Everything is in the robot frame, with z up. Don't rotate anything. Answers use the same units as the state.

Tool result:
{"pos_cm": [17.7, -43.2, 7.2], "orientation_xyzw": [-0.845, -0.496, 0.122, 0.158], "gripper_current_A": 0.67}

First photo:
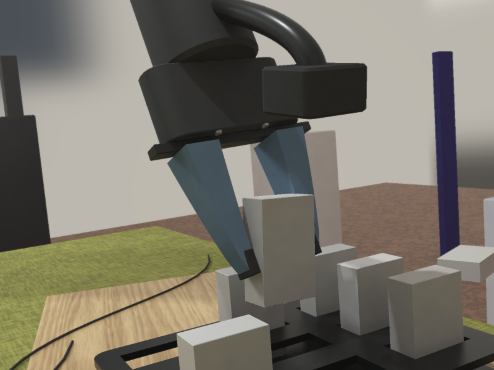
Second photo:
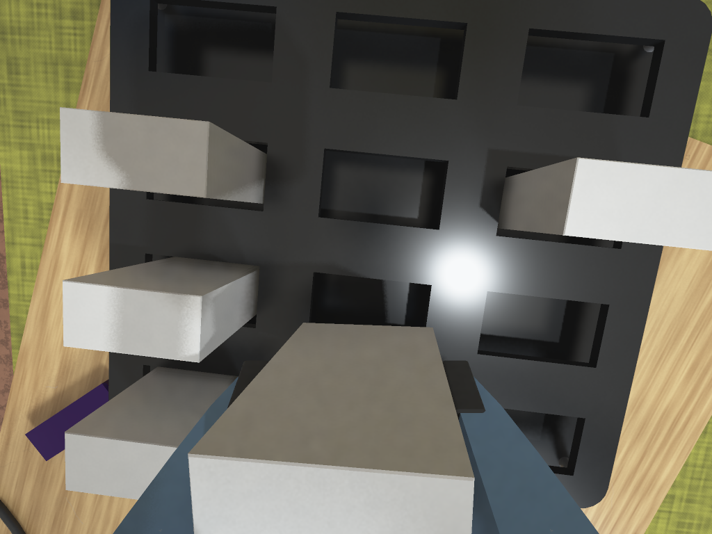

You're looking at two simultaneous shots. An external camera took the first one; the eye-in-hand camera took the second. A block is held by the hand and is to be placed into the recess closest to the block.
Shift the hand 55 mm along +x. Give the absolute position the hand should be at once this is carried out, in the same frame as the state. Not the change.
[23.2, -43.2, 7.2]
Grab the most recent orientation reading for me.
[-0.845, -0.496, 0.122, 0.158]
